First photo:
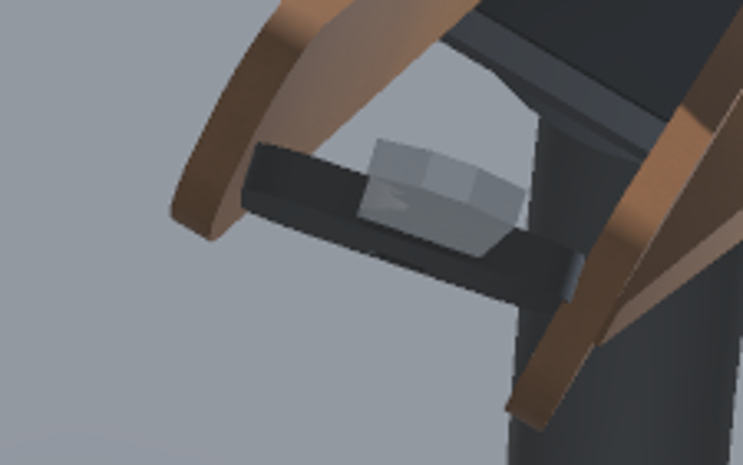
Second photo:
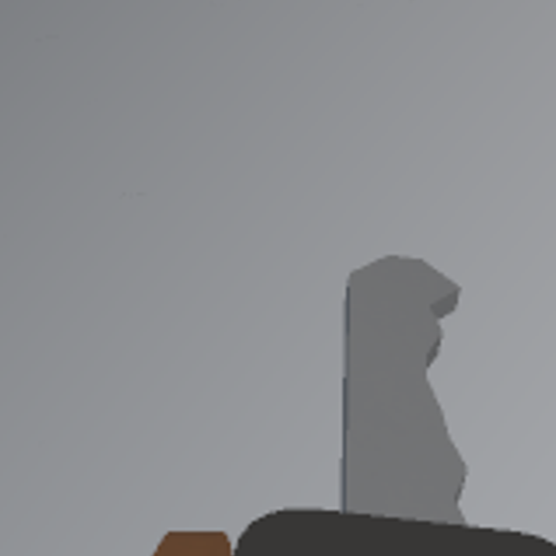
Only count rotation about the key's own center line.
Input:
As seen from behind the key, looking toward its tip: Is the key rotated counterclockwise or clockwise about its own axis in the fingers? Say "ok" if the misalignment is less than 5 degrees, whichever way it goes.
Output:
clockwise
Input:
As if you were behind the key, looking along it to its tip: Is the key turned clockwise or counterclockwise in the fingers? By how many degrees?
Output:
12 degrees clockwise
